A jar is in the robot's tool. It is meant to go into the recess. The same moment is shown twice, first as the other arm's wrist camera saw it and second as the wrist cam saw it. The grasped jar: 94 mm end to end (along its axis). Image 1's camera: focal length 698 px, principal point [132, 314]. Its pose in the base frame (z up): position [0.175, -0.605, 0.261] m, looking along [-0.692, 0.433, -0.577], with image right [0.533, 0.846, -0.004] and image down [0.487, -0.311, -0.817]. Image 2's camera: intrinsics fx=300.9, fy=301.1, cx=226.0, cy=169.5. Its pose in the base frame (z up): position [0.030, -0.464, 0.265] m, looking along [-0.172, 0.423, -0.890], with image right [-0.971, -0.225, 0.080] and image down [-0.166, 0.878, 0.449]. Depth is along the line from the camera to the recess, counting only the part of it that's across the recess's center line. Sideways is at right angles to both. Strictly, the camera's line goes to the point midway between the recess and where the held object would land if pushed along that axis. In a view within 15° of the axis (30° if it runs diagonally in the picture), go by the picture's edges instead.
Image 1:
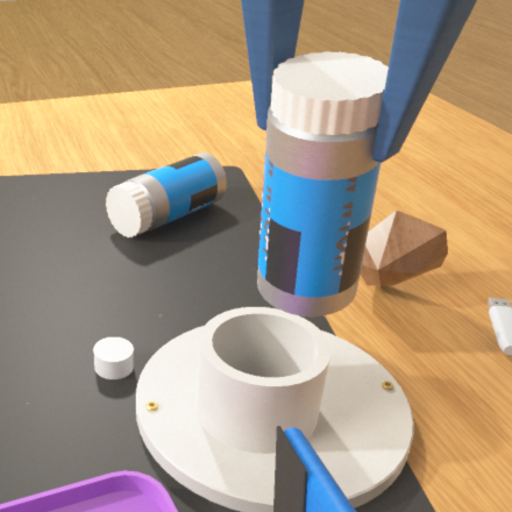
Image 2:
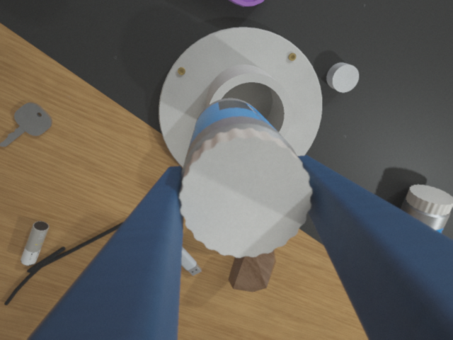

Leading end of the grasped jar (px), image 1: [306, 287]
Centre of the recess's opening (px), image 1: [264, 343]
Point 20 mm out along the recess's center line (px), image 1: [268, 309]
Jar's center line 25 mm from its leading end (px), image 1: [311, 240]
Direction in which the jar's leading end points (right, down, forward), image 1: [0.07, 0.74, 0.67]
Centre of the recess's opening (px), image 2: [250, 117]
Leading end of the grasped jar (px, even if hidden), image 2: [229, 133]
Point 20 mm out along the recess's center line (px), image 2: [254, 126]
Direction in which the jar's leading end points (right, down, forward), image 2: [-0.04, -0.33, 0.94]
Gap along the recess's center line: 43.0 mm
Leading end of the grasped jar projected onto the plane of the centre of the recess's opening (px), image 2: [224, 113]
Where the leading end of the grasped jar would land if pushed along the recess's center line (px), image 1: [293, 364]
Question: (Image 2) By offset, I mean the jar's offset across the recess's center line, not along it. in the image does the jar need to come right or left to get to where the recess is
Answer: right
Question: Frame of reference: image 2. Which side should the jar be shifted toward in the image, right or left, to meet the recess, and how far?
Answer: Right, 16.4 mm
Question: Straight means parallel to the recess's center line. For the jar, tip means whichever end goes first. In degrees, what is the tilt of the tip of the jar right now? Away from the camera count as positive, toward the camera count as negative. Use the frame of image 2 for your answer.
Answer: +8°
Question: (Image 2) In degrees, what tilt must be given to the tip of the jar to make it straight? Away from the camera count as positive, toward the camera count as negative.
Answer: -8°
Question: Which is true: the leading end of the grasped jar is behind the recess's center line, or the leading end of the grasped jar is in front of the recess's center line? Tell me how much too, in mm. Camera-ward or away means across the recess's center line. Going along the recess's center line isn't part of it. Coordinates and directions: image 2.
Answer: 10.5 mm in front
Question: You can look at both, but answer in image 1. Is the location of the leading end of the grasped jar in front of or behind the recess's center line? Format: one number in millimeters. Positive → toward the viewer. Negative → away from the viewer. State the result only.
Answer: 12.8
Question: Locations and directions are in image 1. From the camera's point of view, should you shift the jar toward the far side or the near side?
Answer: The far side
